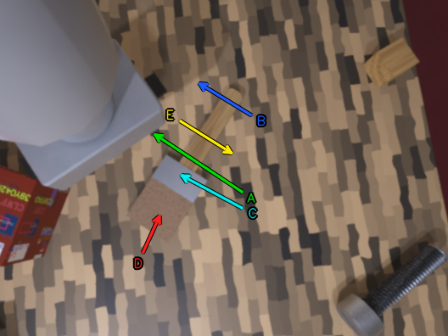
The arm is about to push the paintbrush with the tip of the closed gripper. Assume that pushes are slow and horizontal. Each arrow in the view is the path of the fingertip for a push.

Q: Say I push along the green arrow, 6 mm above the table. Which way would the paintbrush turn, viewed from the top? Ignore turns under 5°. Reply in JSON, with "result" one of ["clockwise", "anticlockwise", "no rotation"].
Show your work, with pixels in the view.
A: The push goes from [241, 191] to [155, 134].
In the view, it goes mostly left.
The center of mass is at [184, 172].
The push's line passes above the center of mass.
Pushing left, above the center of mass, turns it counterclockwise.
Answer: {"result": "anticlockwise"}
